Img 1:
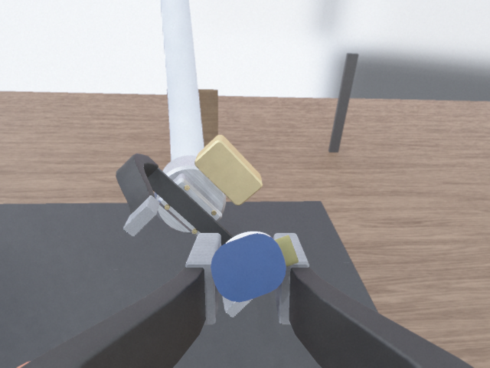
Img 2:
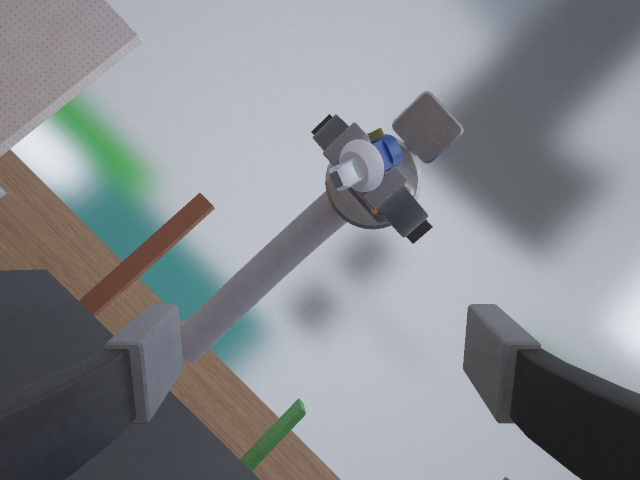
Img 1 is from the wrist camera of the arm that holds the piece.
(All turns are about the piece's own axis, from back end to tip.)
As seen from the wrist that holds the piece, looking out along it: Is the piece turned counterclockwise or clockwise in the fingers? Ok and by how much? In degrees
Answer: counterclockwise, 20 degrees
